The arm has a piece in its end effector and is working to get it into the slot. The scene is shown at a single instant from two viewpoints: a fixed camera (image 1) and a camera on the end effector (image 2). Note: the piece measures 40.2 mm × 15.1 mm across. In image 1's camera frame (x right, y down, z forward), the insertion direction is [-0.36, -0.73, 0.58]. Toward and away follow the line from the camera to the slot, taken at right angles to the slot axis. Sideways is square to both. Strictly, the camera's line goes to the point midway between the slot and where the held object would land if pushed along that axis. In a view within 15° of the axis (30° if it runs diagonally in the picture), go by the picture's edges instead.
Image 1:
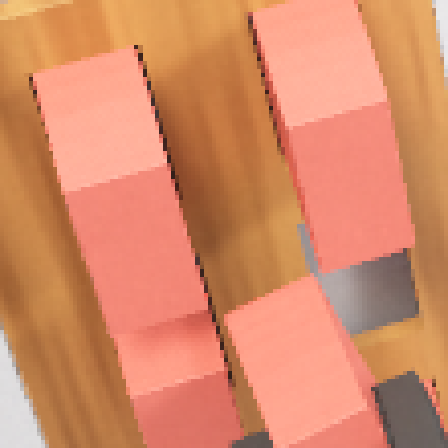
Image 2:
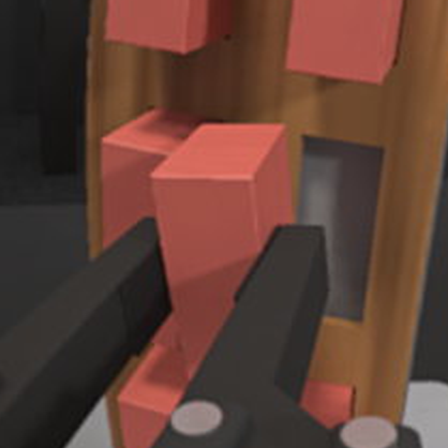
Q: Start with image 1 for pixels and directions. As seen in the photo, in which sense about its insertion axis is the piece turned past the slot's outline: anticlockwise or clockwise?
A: anticlockwise
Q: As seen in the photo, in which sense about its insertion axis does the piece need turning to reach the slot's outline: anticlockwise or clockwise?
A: clockwise
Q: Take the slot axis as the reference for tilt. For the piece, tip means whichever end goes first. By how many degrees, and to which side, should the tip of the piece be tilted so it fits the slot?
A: 4° to the right
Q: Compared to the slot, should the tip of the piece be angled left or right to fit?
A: Right.
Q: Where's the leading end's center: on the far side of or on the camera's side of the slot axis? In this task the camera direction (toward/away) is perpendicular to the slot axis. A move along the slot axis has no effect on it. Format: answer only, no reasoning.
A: Camera's side
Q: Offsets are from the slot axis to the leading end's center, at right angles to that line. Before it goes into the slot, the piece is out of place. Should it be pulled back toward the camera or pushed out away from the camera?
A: Pushed out
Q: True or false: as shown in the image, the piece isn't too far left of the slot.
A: False
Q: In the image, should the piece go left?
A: No
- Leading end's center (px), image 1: (303, 351)
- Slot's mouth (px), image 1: (362, 278)
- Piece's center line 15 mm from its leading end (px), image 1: (333, 425)
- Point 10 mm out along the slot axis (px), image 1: (378, 327)
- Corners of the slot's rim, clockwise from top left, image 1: (297, 224), (397, 195), (424, 329), (329, 358)
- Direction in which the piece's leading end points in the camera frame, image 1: [-0.43, -0.71, 0.56]
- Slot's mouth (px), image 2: (332, 237)
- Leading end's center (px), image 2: (254, 229)
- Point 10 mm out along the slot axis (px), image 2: (322, 259)
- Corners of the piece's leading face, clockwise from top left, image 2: (203, 123), (286, 123), (304, 323), (229, 321)
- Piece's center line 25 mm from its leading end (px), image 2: (220, 298)
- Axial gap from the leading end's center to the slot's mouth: 13.6 mm
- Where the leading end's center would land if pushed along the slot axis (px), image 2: (273, 202)
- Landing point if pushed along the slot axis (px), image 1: (283, 283)
